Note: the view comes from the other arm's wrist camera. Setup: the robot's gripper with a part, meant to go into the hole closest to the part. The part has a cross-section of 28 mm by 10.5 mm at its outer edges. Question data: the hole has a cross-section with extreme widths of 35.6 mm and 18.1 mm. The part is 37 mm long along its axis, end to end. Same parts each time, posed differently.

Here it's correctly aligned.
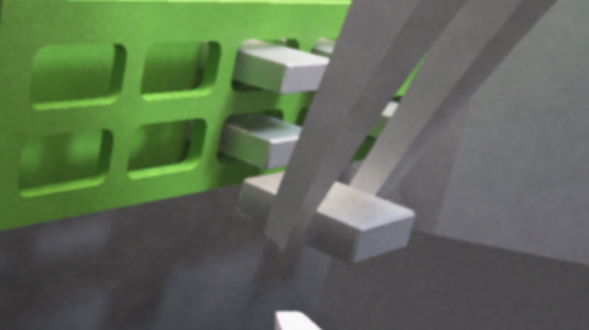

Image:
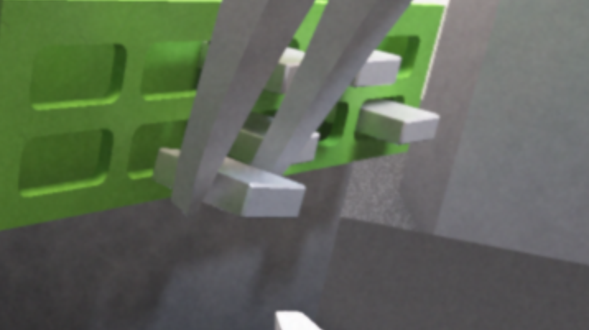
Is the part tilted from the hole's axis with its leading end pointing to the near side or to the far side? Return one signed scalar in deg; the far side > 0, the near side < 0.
1.5
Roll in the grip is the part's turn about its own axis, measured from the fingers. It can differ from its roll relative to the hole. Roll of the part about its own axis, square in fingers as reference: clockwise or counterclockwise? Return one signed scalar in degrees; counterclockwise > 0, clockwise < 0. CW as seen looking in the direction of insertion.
-8.7
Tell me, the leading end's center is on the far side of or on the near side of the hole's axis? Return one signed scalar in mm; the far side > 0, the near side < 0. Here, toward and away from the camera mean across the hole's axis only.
4.4

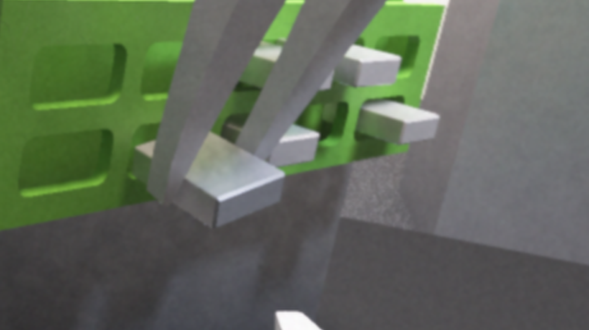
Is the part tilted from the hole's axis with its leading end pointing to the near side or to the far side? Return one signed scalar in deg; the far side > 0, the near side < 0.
1.0
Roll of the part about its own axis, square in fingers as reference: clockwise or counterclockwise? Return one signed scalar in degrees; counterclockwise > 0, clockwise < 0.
11.4
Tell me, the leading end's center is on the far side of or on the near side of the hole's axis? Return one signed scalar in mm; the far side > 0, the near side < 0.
-3.0
